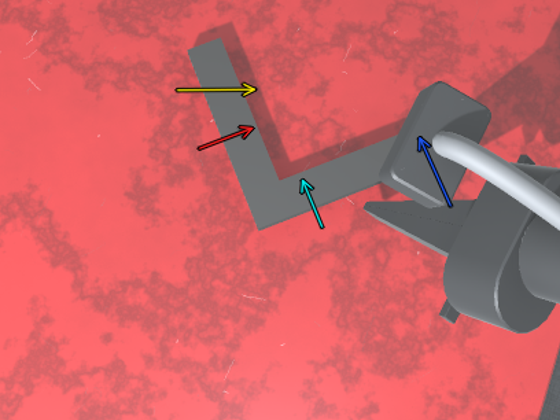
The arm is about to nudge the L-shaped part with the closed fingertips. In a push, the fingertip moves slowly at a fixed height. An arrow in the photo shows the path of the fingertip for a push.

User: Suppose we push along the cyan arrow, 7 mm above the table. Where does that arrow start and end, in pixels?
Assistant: From (322, 227) to (302, 180)

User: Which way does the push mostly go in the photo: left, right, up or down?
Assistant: up

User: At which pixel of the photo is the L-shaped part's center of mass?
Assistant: (288, 149)

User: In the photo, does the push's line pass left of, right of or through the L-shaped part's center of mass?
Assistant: Through it

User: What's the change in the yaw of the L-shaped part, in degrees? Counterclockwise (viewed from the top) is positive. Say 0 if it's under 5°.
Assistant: 0
